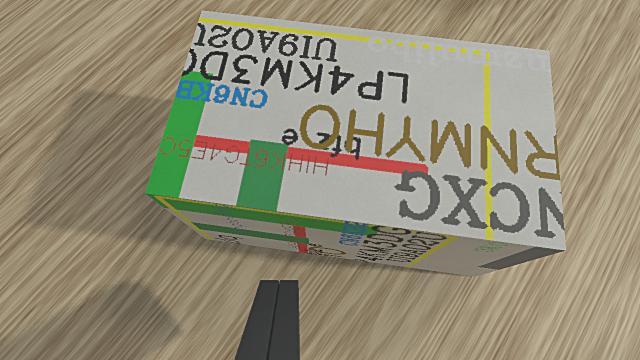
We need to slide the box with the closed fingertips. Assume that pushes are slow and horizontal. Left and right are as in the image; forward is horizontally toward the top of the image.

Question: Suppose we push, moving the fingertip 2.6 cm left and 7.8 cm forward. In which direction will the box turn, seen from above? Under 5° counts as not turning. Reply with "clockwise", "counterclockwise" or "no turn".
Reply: clockwise

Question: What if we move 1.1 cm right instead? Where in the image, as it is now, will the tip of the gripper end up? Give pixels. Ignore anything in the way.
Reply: [319, 314]

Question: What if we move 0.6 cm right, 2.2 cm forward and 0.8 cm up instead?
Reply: [302, 230]
